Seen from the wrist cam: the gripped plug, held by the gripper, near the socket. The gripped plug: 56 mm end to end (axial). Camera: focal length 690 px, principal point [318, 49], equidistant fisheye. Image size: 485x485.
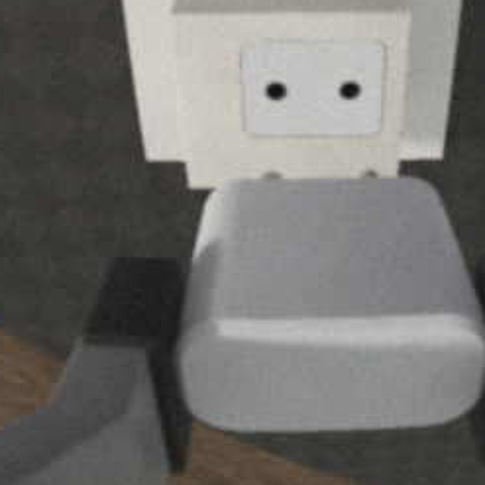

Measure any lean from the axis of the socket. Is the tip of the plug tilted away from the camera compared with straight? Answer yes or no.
yes
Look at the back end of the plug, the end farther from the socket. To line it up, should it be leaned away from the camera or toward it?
Away
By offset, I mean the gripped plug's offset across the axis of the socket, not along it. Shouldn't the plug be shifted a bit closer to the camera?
No
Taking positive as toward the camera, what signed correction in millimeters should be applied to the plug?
-8.0 mm
